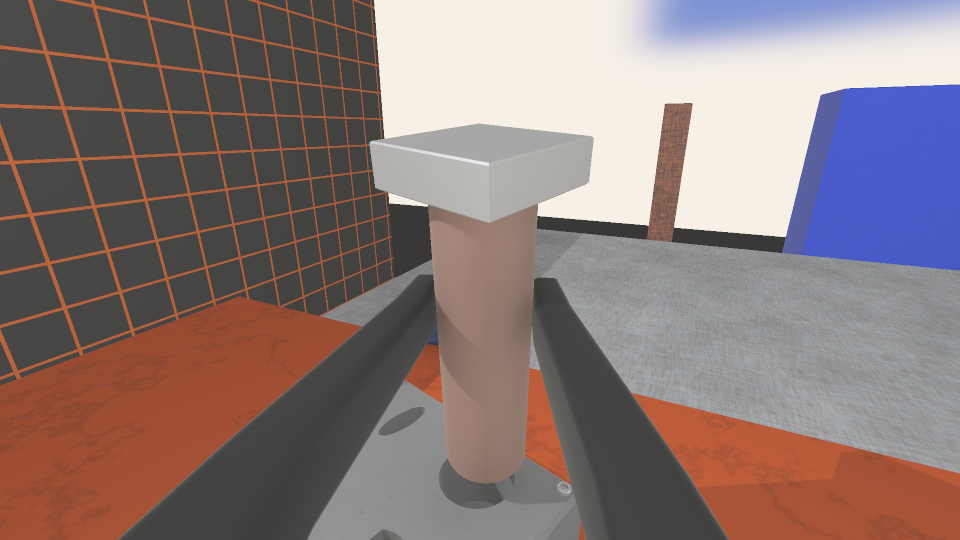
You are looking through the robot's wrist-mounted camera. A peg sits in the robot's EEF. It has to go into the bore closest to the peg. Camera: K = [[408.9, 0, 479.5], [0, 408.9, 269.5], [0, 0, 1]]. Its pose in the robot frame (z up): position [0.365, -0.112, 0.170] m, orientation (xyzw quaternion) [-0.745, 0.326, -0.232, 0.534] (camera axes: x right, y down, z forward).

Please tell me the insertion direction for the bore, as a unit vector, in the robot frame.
[0.00, 0.00, -1.00]
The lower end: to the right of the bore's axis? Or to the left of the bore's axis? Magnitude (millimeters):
right, 4 mm
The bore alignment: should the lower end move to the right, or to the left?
left
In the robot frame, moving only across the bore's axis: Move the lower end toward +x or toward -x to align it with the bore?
-x
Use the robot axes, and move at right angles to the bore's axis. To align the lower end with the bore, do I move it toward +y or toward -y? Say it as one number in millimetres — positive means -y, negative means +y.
-3
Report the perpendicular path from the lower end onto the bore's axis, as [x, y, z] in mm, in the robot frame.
[-2.1, 3.0, 0.0]
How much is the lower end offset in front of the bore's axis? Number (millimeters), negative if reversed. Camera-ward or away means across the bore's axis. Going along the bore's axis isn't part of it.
0
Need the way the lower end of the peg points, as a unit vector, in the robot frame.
[0.11, 0.09, -0.99]
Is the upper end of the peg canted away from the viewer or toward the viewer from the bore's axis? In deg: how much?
toward, 8 deg
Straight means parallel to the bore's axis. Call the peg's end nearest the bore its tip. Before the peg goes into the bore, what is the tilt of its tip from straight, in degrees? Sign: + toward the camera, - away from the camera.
-8°
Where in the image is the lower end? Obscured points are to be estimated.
(485, 450)
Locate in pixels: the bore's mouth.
(476, 475)
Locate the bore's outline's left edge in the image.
(438, 475)
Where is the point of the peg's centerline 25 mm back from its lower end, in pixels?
(485, 403)
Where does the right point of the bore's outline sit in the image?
(515, 475)
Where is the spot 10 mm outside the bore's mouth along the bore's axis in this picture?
(476, 455)
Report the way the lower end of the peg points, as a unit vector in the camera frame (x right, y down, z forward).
[0.01, 0.89, 0.46]
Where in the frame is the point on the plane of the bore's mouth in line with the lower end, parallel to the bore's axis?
(485, 476)
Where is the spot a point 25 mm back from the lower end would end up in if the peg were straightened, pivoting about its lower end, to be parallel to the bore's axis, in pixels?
(486, 397)
